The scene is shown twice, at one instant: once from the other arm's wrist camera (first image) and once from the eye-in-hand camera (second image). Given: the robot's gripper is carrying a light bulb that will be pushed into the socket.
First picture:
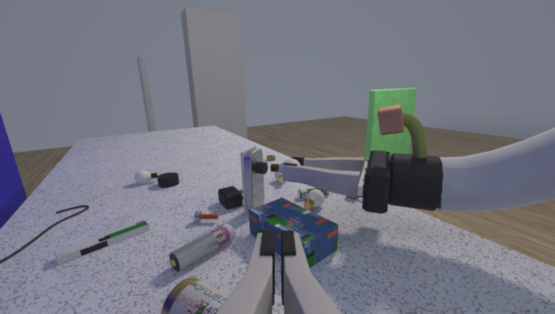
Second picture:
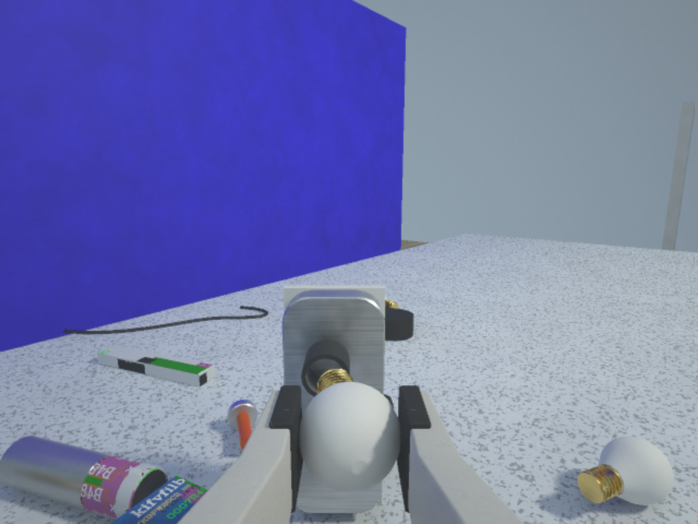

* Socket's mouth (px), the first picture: [265, 168]
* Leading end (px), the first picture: [271, 167]
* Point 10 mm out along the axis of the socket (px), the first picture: [272, 169]
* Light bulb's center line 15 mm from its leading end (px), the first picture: [282, 168]
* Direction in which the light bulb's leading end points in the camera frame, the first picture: [-0.98, -0.04, 0.21]
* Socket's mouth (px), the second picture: [325, 377]
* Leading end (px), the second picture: [335, 385]
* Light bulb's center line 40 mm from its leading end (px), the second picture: [359, 467]
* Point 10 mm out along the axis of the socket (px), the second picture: [323, 391]
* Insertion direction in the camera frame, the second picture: [0.00, -0.19, 0.98]
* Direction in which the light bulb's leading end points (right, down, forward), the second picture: [-0.17, -0.19, 0.97]
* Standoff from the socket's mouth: 7 mm
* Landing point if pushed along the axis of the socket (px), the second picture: [335, 375]
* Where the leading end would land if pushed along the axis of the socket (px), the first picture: [266, 167]

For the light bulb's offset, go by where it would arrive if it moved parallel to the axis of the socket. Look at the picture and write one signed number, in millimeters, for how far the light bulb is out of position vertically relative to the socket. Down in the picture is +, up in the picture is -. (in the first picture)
-2 mm

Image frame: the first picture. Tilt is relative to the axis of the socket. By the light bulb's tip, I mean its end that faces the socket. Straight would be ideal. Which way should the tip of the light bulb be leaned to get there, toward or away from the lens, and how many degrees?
Away from the lens, 9°

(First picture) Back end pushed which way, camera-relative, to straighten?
Toward the camera.

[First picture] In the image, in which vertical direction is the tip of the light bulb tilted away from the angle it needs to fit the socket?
Down

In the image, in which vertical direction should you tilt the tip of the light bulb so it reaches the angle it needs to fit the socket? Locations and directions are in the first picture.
Up

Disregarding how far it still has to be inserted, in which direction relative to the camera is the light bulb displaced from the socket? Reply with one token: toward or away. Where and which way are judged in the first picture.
away

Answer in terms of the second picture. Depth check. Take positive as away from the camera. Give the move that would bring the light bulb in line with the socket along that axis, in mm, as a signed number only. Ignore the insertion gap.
+1

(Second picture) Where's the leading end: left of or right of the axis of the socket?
Right

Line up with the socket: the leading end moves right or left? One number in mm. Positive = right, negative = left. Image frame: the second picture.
-3
